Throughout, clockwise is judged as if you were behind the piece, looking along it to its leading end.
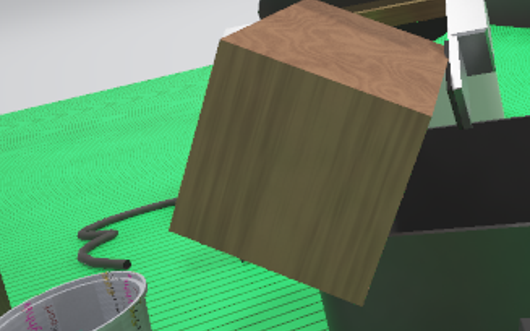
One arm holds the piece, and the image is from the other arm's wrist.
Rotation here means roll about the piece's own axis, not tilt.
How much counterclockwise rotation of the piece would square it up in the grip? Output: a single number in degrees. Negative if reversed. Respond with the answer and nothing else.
-30
